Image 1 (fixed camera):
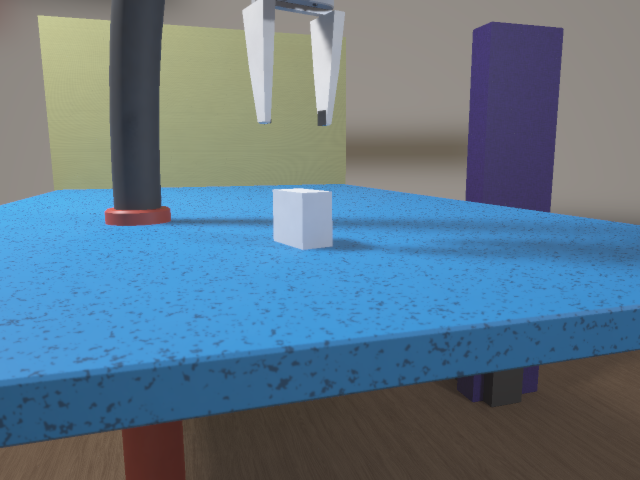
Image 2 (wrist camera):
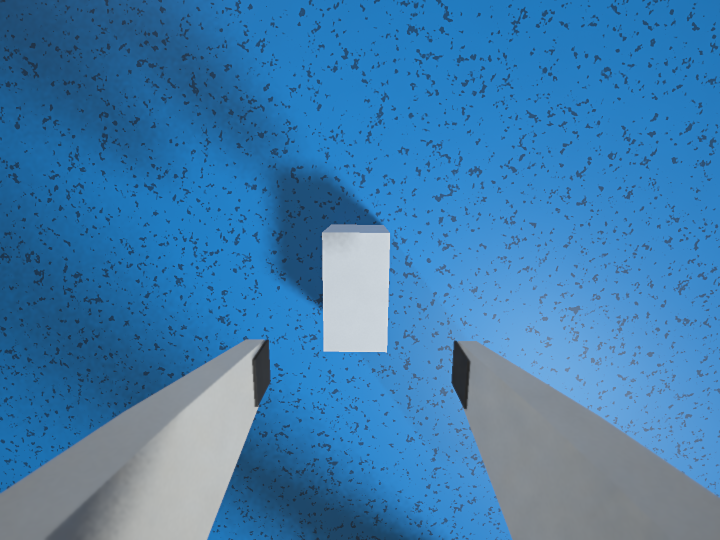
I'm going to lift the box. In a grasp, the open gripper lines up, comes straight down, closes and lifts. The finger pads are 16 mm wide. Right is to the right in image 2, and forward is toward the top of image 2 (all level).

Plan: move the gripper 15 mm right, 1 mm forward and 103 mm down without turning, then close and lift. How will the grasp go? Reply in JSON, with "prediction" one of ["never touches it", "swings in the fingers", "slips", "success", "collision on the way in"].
{"prediction": "collision on the way in"}

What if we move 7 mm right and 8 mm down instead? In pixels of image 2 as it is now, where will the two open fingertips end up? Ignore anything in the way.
(295, 350) and (466, 351)

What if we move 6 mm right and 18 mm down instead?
(295, 339) and (455, 341)

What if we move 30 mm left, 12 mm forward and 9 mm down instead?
(192, 319) and (364, 320)

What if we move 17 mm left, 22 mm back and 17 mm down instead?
(242, 391) and (396, 392)
